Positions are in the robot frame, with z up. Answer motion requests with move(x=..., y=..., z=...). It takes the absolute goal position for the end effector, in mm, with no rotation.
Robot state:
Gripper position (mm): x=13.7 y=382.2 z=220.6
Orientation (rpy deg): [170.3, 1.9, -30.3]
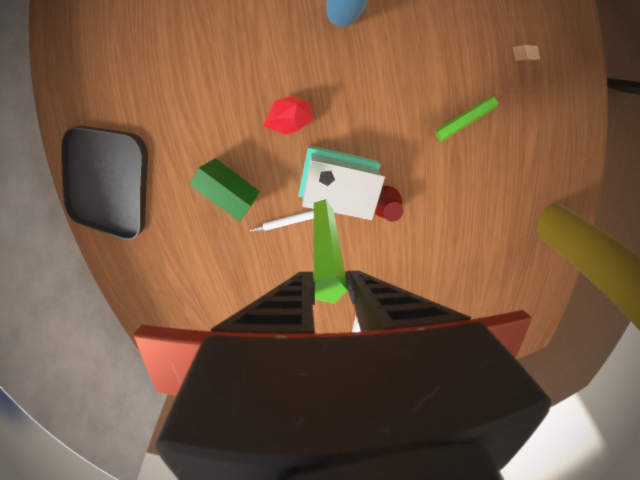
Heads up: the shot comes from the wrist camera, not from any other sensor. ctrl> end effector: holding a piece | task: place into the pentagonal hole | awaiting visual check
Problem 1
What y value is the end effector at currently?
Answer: 382.2 mm
